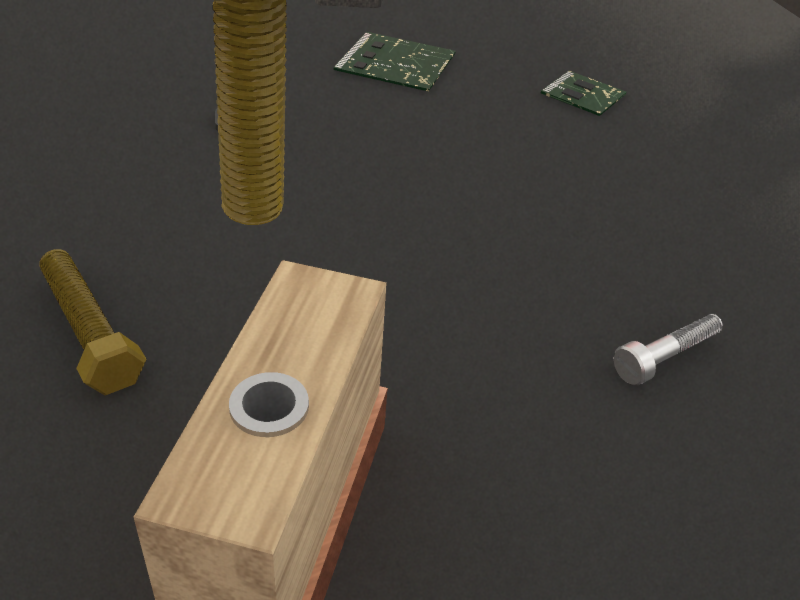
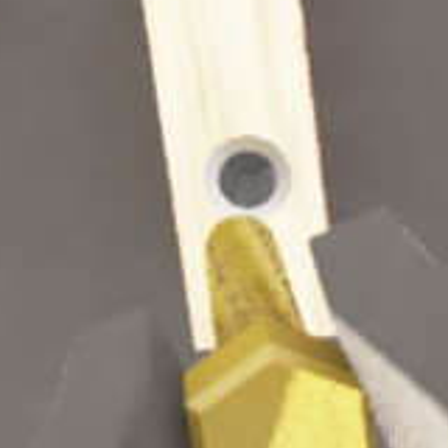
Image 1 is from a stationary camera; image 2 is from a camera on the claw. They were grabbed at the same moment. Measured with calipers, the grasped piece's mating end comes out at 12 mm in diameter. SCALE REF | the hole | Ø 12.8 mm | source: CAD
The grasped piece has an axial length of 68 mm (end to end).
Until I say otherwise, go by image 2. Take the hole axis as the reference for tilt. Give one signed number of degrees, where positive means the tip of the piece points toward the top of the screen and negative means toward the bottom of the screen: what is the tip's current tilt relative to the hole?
3

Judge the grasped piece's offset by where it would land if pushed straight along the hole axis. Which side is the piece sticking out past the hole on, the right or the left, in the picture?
left

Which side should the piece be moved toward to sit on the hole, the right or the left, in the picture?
right

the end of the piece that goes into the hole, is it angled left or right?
left

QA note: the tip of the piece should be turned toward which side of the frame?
Right

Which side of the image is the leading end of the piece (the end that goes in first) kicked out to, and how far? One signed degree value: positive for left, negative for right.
5°
